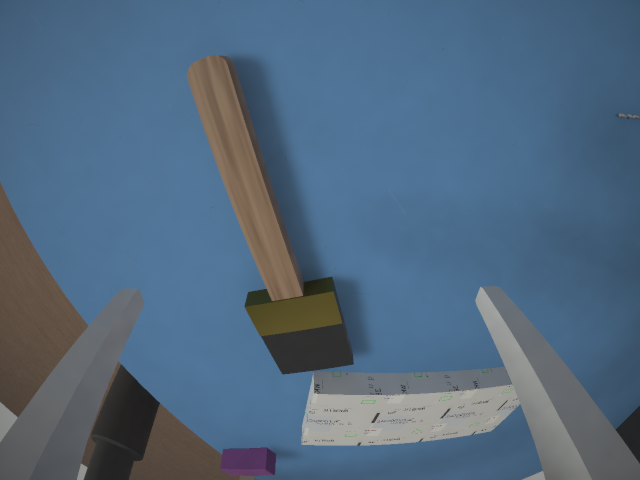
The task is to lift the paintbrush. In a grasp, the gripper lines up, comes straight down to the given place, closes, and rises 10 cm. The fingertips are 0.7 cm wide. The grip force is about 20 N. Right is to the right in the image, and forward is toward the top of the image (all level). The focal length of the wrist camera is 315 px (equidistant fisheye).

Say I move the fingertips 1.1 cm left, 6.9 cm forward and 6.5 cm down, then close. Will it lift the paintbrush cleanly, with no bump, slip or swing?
No

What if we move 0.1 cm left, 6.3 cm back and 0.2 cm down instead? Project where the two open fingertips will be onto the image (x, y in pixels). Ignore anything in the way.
(194, 396) and (428, 395)

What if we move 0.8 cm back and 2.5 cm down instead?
(174, 268) and (446, 266)
